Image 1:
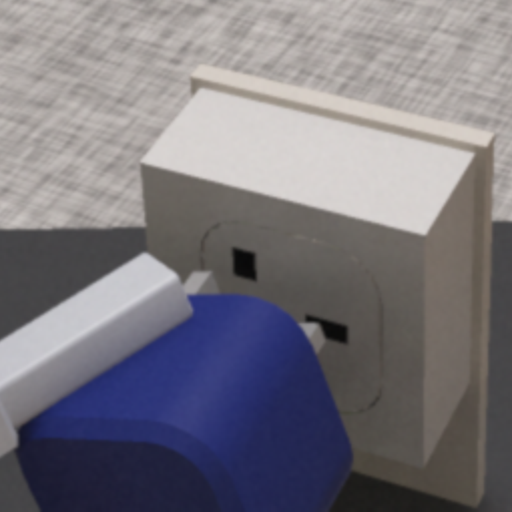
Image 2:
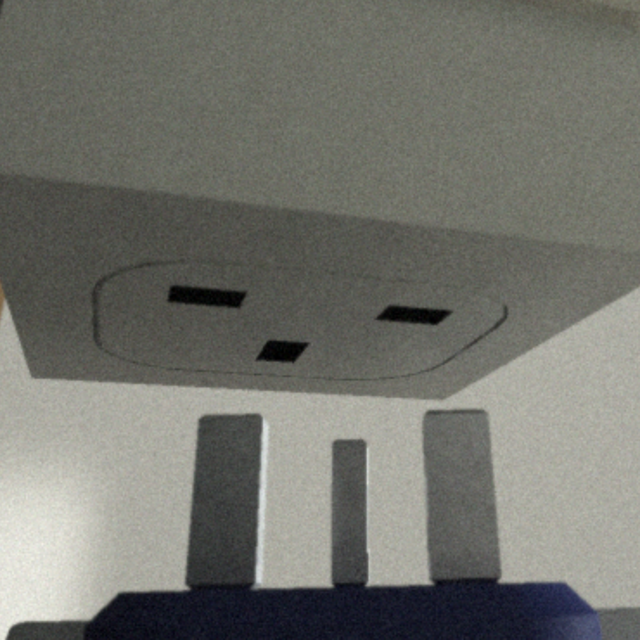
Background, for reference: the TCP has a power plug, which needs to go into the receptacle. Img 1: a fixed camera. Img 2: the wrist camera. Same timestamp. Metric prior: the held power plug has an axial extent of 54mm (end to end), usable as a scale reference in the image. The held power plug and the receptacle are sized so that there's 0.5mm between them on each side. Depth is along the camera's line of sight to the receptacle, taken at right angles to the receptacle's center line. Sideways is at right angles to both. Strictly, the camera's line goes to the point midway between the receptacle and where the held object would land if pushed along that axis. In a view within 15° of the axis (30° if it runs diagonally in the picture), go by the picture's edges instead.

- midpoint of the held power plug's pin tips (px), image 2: (348, 432)
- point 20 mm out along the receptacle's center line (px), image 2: (289, 521)
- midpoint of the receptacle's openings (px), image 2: (294, 333)
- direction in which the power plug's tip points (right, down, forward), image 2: [-0.02, -0.90, 0.43]
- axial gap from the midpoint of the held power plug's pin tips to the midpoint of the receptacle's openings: 10.7 mm

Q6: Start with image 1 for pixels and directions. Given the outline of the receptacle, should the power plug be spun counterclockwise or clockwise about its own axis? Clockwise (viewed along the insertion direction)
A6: clockwise
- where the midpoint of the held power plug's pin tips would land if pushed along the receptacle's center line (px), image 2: (347, 339)
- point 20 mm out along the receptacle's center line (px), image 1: (247, 386)
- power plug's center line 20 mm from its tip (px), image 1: (224, 399)
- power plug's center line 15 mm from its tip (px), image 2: (348, 581)
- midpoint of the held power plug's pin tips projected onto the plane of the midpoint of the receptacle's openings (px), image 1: (293, 295)
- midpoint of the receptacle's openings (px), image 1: (291, 319)
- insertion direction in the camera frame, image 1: [0.39, -0.52, 0.76]
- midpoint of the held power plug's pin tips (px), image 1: (270, 330)

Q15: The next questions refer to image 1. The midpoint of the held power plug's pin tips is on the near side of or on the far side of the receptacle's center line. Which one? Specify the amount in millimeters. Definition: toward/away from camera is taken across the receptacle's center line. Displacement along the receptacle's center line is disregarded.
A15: 6.2 mm to the near side
